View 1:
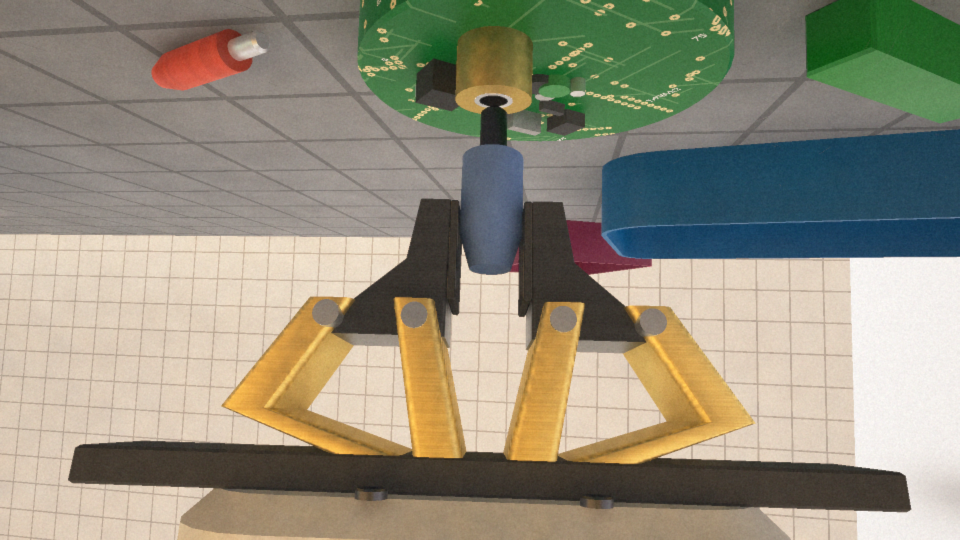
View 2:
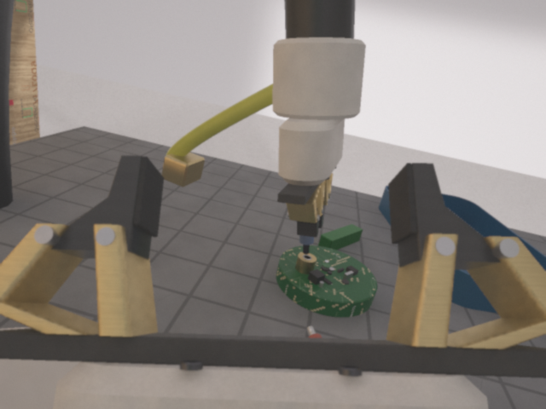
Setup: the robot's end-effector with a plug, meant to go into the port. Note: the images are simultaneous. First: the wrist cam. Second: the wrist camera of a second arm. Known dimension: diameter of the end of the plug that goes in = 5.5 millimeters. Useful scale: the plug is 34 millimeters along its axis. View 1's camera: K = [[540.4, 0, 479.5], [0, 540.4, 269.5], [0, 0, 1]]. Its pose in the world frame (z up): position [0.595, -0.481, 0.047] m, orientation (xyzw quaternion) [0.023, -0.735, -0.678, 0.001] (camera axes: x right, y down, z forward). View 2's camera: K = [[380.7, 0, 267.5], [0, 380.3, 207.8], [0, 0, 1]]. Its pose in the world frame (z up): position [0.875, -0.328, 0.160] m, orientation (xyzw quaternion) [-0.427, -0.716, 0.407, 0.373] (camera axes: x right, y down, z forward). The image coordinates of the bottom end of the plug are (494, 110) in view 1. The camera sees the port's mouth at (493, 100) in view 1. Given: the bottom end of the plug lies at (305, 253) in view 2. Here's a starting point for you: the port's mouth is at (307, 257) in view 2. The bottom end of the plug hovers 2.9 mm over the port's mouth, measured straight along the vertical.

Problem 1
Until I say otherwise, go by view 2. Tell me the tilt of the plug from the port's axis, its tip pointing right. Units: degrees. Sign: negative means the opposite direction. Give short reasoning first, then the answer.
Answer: Tip at (305, 253)
10 mm back along its center line: (306, 242)
If it were straight, that would be at (308, 243)
The difference has a component of 2.2 px left
At about 1.2 px/mm, that's 2.2 / 1.2 = 1.8 mm
Its back end leans asin(1.8 / 10) = 10° that way, so its tip points right
So: 10

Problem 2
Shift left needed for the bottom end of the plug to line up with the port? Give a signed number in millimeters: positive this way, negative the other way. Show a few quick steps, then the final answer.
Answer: Tip at (305, 253), port at (307, 257)
Gap along the axis ≈ 2.9 mm
Pushed straight in, it lands at (305, 256)
Its miss has a component of 2.3 px left
Scale that way ≈ 1.18 px/mm
Offset = 2.3 / 1.18 = 1.9 mm
So: -1.9
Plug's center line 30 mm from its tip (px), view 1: (490, 249)
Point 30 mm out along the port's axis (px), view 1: (489, 242)
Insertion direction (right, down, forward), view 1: [0.03, -1.00, 0.08]
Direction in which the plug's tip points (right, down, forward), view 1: [0.03, -0.96, 0.27]
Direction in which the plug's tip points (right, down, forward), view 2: [-0.01, 0.94, 0.34]
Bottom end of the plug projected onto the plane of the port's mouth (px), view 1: (494, 97)

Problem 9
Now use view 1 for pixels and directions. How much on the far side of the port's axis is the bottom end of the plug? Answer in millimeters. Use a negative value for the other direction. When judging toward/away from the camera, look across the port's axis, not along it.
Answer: -2.0
